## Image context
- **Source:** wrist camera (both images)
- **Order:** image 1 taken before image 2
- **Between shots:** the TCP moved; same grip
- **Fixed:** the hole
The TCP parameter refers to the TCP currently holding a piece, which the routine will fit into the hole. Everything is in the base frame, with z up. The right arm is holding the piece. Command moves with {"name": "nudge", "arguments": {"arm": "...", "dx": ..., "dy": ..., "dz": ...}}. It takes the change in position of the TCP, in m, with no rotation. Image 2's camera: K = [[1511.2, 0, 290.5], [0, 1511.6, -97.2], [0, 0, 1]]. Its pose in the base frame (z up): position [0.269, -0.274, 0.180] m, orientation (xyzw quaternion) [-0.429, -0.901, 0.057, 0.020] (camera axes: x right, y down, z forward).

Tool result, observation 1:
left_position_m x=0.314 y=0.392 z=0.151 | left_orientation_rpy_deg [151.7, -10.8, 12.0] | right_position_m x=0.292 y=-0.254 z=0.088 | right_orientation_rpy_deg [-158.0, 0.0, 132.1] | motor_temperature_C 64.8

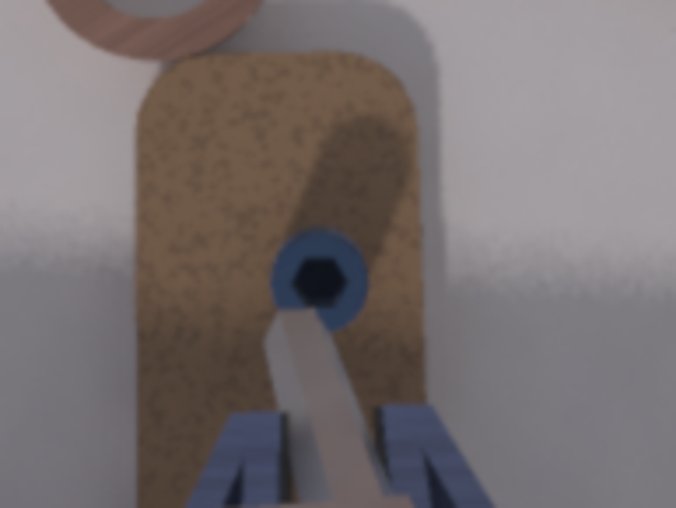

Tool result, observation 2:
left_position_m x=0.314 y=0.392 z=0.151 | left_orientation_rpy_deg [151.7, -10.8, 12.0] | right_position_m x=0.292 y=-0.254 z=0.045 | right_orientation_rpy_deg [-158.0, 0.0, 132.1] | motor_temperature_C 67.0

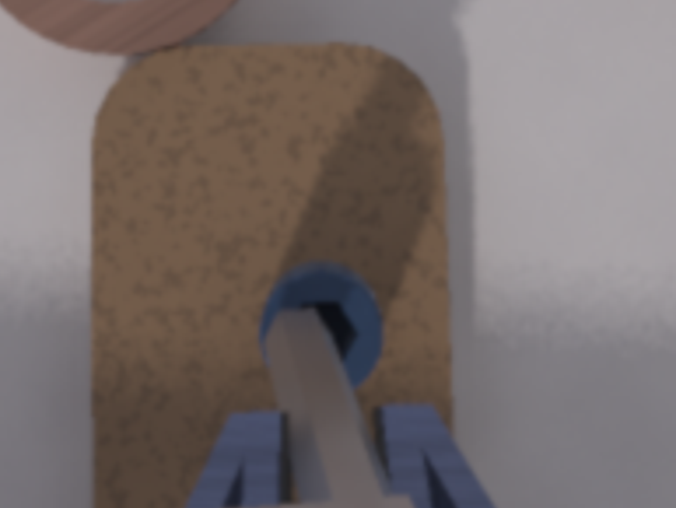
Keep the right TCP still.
{"name": "nudge", "arguments": {"arm": "right", "dx": 0.000, "dy": 0.000, "dz": 0.000}}
